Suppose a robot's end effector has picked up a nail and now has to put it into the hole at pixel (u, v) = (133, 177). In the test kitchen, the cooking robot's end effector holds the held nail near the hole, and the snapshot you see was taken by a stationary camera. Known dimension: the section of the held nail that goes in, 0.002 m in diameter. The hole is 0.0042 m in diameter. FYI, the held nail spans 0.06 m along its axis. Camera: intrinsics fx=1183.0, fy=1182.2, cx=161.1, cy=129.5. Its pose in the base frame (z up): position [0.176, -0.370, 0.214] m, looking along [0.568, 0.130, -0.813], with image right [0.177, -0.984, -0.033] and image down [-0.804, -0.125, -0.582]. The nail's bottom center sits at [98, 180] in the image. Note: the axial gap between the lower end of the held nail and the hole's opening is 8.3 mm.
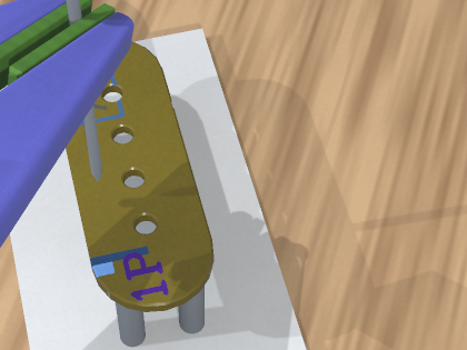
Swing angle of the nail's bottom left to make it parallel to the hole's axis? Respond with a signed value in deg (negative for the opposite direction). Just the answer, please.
0
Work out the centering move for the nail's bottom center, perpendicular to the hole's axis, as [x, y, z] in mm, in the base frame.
[7.0, -4.9, 0.0]
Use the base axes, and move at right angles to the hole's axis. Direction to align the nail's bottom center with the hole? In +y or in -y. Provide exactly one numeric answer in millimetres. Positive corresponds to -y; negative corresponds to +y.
+4.9
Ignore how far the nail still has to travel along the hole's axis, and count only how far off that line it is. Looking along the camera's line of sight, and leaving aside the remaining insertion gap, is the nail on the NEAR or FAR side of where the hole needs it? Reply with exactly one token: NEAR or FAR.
NEAR
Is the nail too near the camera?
Yes
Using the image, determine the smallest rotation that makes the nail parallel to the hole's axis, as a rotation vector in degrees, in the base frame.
[0, 0, 0]
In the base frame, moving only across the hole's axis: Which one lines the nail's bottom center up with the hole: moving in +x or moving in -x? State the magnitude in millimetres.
+x, 7.0 mm
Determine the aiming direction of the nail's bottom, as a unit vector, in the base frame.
[0.00, 0.00, -1.00]
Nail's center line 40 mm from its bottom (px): [78, 41]
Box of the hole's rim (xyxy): [123, 168, 144, 186]
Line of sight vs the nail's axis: 33°
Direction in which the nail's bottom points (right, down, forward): [0.03, 0.58, 0.81]
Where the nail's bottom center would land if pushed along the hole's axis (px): [101, 204]
